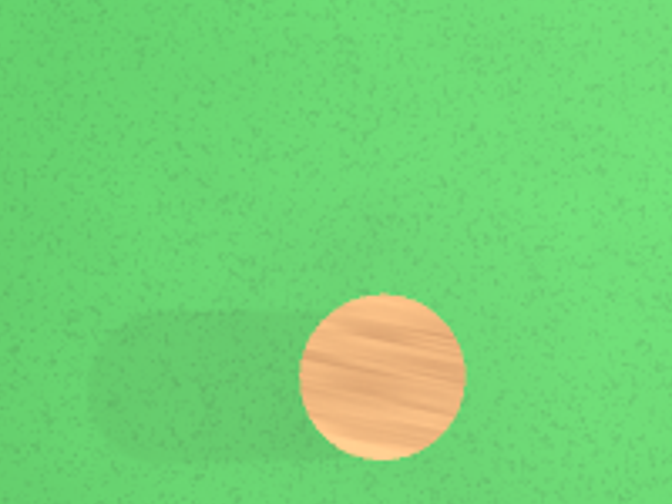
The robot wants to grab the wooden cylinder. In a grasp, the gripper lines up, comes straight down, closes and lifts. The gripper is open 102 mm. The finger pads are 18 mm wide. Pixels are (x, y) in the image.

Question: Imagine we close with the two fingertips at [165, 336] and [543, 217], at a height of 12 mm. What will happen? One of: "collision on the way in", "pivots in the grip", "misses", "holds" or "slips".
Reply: slips
